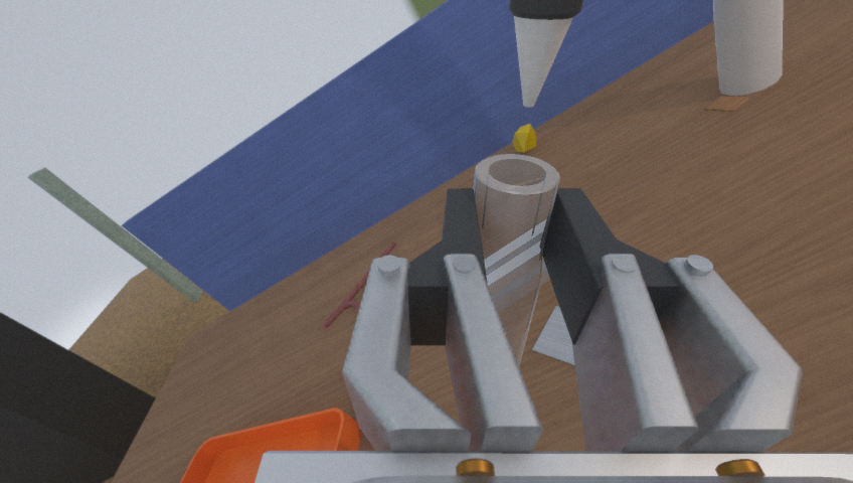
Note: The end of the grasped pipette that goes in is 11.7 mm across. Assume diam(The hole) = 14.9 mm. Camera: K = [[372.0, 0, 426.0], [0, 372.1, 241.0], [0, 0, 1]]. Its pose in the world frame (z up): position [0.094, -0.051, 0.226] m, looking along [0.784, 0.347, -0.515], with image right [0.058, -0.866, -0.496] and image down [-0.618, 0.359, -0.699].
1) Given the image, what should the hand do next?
It's lined up and straight, so slide it straight in.

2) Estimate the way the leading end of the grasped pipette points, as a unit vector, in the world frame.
[0.00, 0.49, -0.87]

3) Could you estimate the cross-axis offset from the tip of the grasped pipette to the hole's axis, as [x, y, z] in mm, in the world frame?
[0.0, 0.2, 0.1]
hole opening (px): x=516, y=171
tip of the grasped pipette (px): x=528, y=105
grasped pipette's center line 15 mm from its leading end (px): x=540, y=32
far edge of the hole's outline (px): x=518, y=159
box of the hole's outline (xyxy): [488, 158, 546, 185]
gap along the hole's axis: 0.0169 m
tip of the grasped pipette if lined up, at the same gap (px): x=527, y=105
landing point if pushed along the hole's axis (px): x=517, y=171
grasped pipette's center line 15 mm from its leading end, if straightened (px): x=540, y=32
